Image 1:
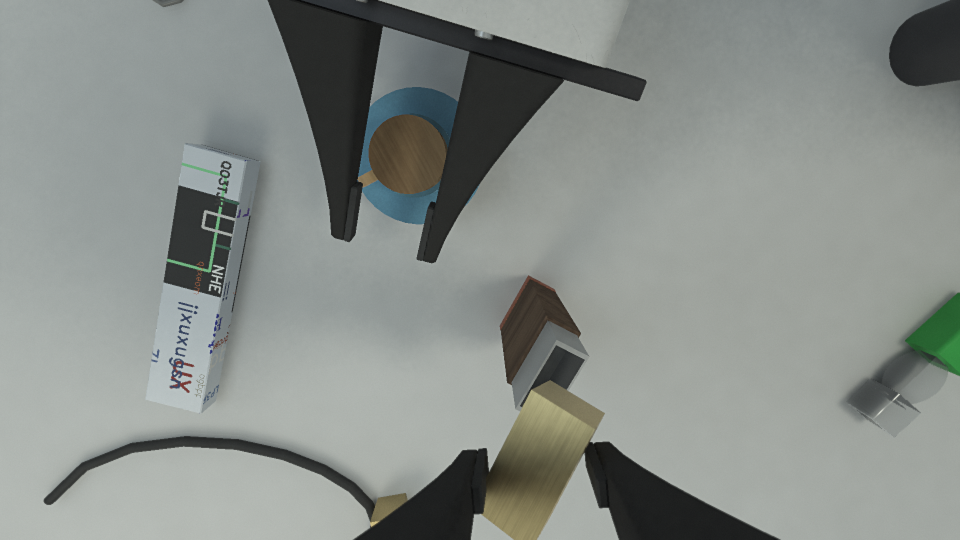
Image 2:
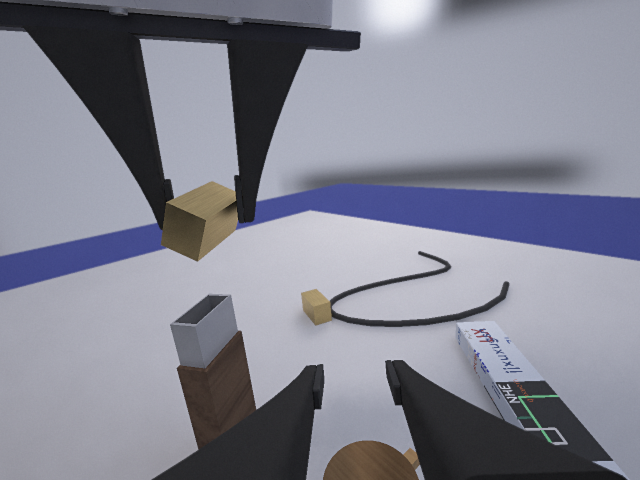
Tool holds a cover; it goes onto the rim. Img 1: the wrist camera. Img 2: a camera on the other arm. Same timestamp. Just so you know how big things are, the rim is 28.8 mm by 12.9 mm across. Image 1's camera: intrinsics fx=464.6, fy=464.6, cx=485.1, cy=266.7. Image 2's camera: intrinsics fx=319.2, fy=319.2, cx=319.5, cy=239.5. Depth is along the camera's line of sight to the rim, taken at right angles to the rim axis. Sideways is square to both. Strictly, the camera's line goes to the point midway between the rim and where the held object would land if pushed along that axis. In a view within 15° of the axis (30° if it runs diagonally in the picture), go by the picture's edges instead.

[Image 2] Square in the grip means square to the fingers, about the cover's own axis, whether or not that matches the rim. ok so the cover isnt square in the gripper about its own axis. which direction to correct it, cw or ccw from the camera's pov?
ccw

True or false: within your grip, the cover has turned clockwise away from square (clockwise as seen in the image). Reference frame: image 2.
True

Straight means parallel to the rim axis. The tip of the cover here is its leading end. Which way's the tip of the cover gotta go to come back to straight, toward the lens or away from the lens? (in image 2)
Toward

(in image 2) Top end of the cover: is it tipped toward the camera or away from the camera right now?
toward

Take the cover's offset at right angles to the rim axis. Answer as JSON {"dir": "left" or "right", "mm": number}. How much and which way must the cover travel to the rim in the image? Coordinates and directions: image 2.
{"dir": "left", "mm": 5.9}

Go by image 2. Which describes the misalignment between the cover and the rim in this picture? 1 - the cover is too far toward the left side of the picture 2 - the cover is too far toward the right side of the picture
2

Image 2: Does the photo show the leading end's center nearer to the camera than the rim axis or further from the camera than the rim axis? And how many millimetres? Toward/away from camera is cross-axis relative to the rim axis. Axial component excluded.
further, 2.5 mm

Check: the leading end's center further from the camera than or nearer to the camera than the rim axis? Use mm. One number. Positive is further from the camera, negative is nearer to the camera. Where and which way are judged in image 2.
2.5

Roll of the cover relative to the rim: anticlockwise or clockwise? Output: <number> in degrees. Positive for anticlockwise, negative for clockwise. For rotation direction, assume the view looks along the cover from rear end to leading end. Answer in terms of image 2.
3

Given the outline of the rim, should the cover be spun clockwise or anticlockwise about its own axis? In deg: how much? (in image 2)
clockwise, 3°

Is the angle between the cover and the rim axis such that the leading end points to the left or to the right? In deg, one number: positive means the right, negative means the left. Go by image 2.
-18
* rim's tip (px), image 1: (552, 383)
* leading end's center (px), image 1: (550, 447)
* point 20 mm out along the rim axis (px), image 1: (561, 412)
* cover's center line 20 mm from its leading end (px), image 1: (530, 469)
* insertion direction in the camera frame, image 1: [-0.01, -0.20, 0.98]
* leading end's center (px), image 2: (201, 237)
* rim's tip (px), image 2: (202, 308)
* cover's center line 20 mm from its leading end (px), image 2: (209, 198)
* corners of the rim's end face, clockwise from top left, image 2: (169, 324), (208, 293), (231, 294), (195, 326)
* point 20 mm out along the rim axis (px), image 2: (193, 268)
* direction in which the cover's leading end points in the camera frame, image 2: [-0.34, 0.82, 0.47]
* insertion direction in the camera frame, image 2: [0.09, 0.95, 0.29]
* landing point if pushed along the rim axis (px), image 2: (215, 302)
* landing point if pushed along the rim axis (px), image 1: (536, 392)
